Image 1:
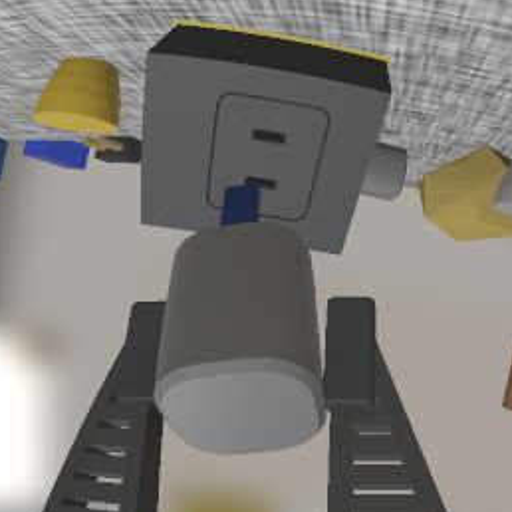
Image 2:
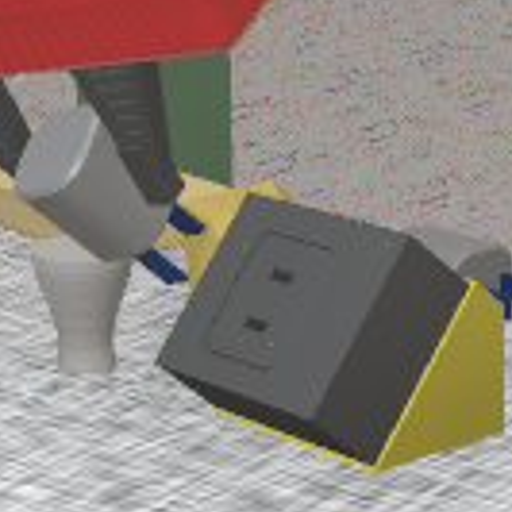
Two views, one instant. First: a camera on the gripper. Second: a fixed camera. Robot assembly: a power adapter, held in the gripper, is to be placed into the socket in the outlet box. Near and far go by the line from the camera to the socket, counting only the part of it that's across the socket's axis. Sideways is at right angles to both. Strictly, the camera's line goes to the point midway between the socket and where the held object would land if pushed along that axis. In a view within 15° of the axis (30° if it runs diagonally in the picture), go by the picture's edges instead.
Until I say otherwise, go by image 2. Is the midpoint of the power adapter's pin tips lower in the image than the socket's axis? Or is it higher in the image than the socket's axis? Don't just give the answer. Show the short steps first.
Tip at (188, 256), socket at (267, 300)
Gap along the axis ≈ 27.0 mm
Pushed straight in, it lands at (261, 312)
Its miss has a component of 14.0 px down in the image
Scale that way ≈ 4.4 px/mm
Offset = 14.0 / 4.4 = 3.2 mm
Answer: Lower

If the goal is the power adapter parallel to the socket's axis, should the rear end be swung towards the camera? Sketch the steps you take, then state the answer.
If it were straight, the power adapter would be seen about 50° from end-on
It's seen about 57° from end-on
Its rear end leans 57 - 50 = 7° away from the camera, so its tip points towards the camera
Answer: Yes

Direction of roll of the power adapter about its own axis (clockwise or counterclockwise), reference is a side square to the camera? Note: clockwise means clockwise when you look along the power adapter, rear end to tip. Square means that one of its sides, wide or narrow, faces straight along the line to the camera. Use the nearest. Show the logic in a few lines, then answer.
Across its tip, its midline runs from (178, 284) to (198, 229)
Square to the camera, that would run from (168, 281) to (208, 231)
So it's rolled about 31° counterclockwise
Answer: Counterclockwise

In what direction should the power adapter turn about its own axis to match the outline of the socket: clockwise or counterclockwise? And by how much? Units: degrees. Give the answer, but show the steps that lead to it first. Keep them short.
Across its tip, its midline runs from (178, 284) to (198, 229)
Matched to the socket, that would run from (172, 283) to (204, 229)
So it's rolled about 17° counterclockwise
Answer: 17 degrees clockwise
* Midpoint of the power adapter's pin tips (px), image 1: (249, 214)
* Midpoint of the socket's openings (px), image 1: (264, 160)
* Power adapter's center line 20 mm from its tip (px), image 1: (244, 289)
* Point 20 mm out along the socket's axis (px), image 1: (252, 207)
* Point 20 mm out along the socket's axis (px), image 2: (214, 258)
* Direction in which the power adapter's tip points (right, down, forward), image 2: [0.71, 0.54, 0.45]
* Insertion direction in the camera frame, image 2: [0.68, 0.49, 0.55]
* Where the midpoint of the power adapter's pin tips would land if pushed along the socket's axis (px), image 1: (266, 148)
